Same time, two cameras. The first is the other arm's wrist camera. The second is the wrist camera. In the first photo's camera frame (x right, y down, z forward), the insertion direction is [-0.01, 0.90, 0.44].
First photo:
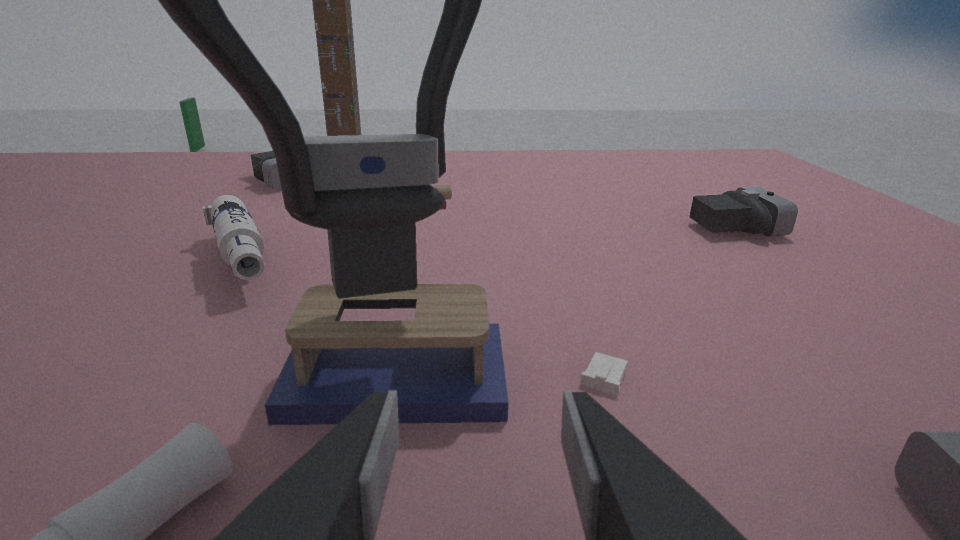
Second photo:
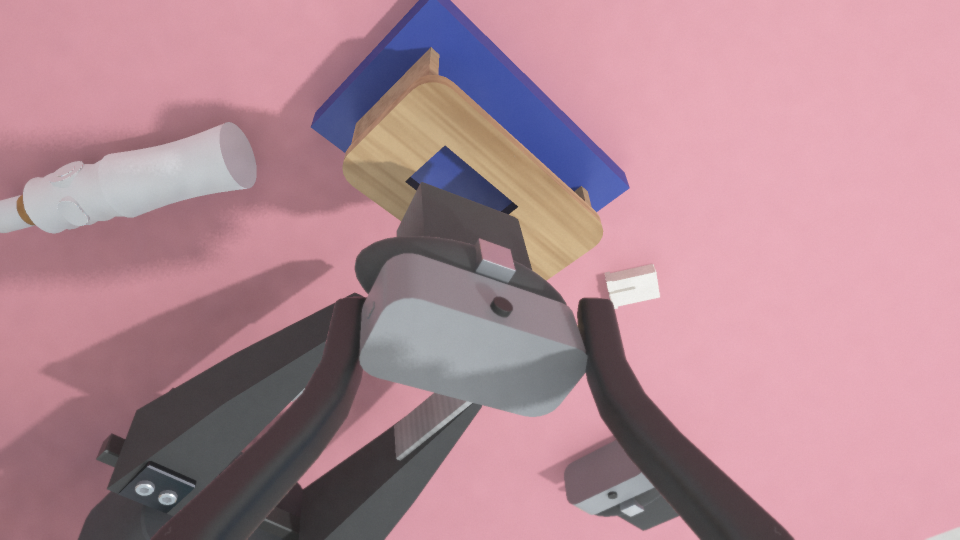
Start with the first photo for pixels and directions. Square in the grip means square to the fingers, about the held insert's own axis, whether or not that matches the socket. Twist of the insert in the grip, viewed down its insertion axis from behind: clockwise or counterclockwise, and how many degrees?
Clockwise 26°
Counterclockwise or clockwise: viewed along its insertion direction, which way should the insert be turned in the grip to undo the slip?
It should be turned counterclockwise in the grip.
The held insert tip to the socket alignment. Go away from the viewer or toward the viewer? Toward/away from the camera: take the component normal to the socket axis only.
Away
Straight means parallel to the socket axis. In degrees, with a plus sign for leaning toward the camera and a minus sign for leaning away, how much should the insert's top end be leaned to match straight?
+6°
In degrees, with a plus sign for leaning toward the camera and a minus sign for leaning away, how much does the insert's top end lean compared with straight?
-6°
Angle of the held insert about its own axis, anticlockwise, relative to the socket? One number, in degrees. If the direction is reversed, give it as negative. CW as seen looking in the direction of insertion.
18
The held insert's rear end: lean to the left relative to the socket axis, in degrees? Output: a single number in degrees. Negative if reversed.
-1
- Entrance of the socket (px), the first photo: [377, 309]
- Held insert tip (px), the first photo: [374, 286]
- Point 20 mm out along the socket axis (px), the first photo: [373, 259]
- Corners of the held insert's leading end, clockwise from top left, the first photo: [334, 283], [406, 275], [415, 289], [338, 298]
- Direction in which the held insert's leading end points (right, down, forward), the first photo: [-0.01, 0.94, 0.34]
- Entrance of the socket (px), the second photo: [462, 194]
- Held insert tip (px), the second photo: [457, 222]
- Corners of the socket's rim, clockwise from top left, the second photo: [404, 181], [445, 145], [518, 206], [478, 238]
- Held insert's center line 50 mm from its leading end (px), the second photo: [477, 359]
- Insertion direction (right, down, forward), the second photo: [-0.02, -0.67, 0.75]
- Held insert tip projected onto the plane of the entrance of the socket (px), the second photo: [457, 198]
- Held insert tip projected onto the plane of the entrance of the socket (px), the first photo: [376, 312]
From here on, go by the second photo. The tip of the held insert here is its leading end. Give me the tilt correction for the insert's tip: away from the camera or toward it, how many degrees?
Toward the camera, 4°
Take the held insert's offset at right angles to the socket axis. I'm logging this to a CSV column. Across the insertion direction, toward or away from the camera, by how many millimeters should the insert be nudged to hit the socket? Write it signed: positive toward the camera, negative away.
1.3
